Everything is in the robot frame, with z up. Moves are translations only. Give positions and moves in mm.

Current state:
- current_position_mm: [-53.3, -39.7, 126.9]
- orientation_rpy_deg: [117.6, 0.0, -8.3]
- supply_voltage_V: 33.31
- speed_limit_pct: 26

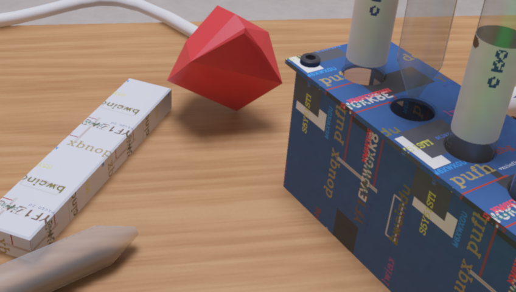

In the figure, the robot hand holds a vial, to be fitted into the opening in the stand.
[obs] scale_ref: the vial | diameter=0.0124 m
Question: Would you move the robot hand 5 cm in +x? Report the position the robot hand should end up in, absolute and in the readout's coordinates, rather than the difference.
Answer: [-3.3, -39.7, 126.9]
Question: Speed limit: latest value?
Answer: 26%
